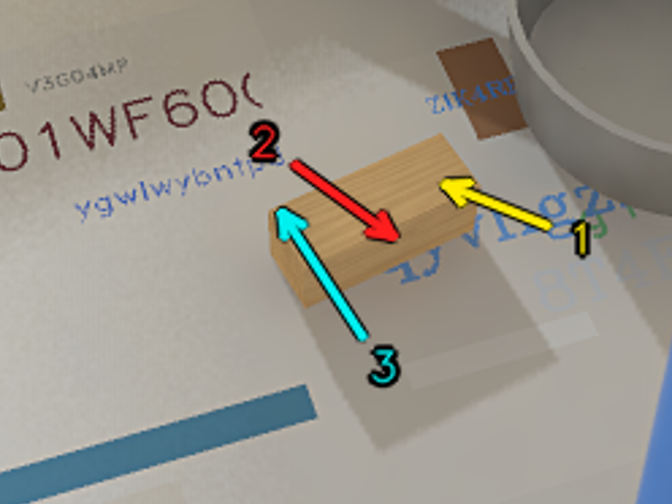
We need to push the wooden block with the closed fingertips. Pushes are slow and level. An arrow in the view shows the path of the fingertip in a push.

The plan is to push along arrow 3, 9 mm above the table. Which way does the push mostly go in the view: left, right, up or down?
up

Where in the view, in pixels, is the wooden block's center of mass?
(373, 220)

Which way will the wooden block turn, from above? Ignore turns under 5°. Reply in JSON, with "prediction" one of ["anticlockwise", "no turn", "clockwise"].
{"prediction": "clockwise"}
